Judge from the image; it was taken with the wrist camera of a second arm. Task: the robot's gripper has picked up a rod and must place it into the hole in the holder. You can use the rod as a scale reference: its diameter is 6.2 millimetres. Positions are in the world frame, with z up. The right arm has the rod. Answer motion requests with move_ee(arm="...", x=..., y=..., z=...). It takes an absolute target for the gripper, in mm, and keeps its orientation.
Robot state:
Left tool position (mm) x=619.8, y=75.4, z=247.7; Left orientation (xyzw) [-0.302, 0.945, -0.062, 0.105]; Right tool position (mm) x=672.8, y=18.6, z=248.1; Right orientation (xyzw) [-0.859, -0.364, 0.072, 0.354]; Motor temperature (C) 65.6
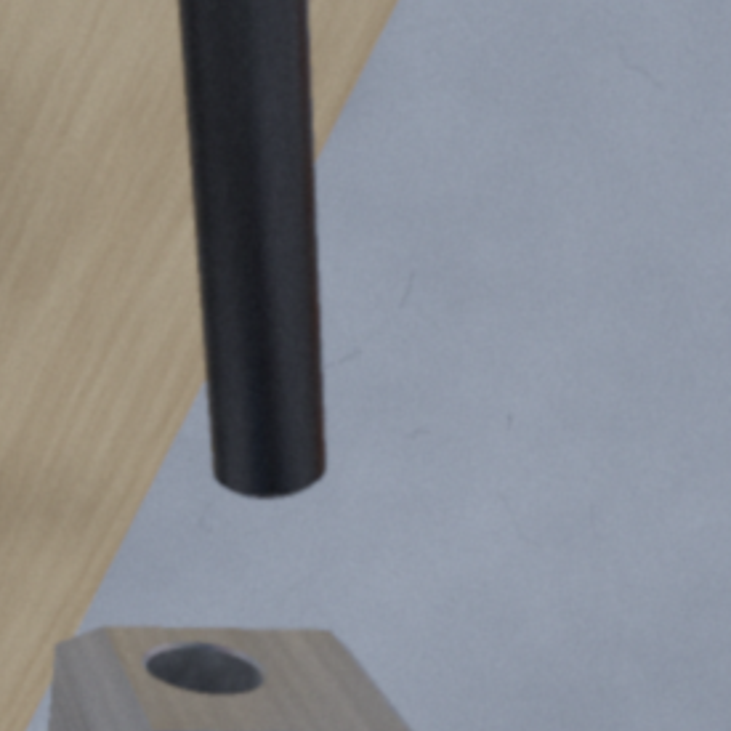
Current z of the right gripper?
248.1 mm
